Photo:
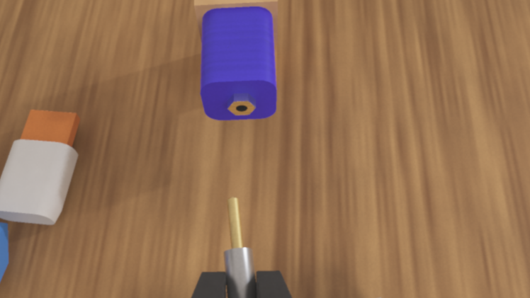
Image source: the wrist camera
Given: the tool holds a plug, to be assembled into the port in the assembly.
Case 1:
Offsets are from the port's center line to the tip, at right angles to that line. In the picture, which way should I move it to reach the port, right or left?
right
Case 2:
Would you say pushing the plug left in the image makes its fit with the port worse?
Yes
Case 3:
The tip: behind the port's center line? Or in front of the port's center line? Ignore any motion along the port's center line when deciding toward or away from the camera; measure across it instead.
in front
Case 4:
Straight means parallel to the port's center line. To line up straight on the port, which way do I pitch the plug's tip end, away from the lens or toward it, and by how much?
Away from the lens, 4°
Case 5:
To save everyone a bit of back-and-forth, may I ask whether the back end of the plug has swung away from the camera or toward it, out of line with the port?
Away
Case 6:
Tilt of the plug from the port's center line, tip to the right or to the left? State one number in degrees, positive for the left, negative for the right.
+5
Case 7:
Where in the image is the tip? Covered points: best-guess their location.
(232, 198)
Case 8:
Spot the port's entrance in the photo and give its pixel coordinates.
(241, 108)
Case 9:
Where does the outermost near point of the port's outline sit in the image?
(241, 104)
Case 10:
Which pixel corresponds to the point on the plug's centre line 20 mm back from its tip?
(238, 257)
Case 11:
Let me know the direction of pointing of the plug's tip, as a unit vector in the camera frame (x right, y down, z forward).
[-0.11, -0.93, 0.35]
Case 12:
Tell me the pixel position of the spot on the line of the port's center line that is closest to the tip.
(243, 202)
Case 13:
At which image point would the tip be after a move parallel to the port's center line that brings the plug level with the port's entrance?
(231, 102)
